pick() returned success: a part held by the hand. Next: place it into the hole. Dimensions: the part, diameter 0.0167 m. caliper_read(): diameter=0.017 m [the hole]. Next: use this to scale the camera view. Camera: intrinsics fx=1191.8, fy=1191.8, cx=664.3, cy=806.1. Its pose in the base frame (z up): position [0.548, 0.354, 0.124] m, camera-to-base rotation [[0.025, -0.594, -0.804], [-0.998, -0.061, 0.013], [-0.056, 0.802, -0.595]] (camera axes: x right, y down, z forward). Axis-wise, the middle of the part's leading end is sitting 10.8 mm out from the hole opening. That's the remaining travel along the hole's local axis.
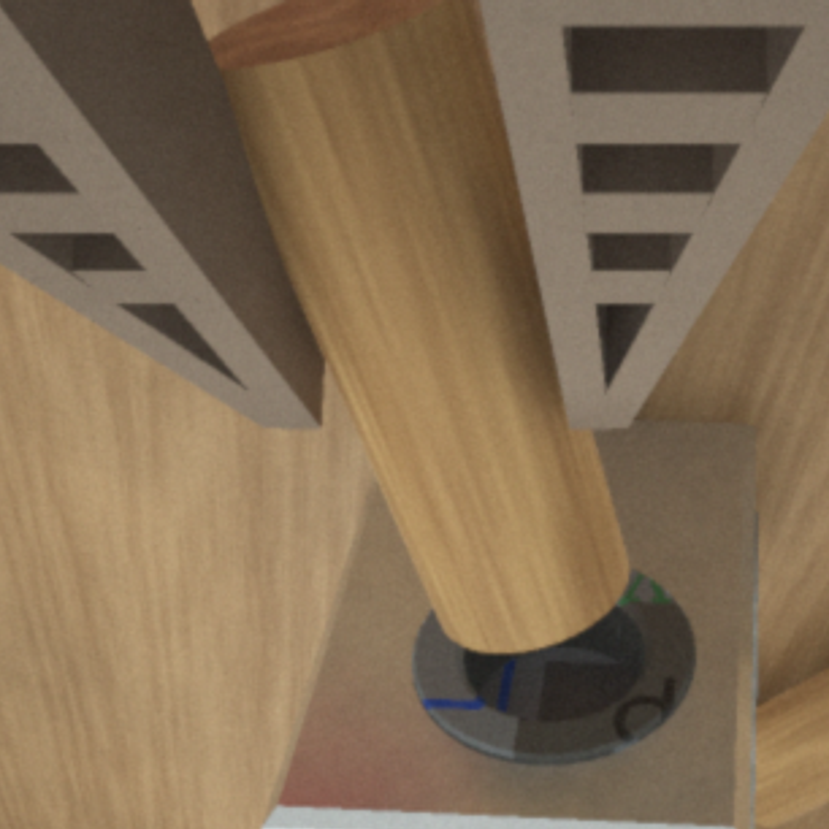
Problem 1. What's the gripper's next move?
Swing the part's back end 10.8° right and 8.2° closer to the camera, pivoting on its tip. Shift the part 1 mm right and 3 mm farther from the camera. Then push it straight in.
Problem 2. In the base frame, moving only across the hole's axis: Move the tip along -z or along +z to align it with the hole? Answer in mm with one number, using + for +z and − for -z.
-4
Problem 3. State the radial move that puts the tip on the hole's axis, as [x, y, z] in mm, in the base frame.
[0.0, -0.5, -3.6]
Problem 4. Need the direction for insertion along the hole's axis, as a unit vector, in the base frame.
[-1.00, -0.03, 0.00]
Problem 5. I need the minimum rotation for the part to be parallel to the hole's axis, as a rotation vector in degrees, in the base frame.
[0, -6, -12]
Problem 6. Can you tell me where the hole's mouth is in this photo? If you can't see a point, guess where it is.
(553,647)
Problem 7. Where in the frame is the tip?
(533,587)
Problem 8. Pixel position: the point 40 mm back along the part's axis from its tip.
(344,55)
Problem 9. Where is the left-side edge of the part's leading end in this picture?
(438,612)
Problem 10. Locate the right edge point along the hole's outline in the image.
(644,638)
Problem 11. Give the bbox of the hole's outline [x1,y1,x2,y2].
[462, 584, 644, 716]
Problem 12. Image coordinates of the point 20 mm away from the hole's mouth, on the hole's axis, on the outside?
(535,470)
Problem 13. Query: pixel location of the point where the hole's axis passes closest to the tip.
(544,559)
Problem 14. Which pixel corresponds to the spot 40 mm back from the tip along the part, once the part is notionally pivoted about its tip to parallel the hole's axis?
(471,67)
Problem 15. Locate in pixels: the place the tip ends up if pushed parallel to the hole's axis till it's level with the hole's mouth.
(543,675)
